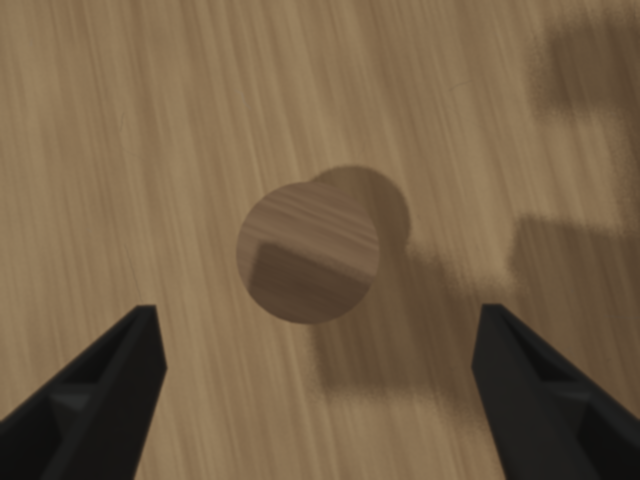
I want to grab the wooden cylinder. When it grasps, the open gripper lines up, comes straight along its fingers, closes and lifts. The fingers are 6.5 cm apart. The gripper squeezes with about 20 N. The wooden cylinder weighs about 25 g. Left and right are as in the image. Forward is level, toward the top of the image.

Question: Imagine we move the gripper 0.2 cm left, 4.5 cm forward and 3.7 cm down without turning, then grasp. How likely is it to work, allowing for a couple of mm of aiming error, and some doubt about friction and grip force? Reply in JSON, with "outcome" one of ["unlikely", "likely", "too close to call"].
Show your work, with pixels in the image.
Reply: Open fingertips: (198, 169) and (425, 168)
Their height above the table: 3.4 cm
Way in: clear.
The fingers overlap it by 0.4 cm from their tips.
They meet a corner or a slope.
That's too steep for friction to hold.
Answer: {"outcome": "unlikely"}

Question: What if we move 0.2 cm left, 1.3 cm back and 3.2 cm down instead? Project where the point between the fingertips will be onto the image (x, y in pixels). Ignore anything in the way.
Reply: (310, 377)

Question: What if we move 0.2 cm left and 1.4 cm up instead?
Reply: (306, 342)

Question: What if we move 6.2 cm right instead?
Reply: (618, 337)

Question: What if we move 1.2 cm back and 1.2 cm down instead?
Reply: (319, 385)

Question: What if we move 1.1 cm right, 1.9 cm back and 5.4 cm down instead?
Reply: (355, 388)

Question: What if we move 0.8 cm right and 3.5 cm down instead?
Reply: (349, 327)

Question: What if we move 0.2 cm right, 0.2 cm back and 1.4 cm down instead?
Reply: (329, 341)
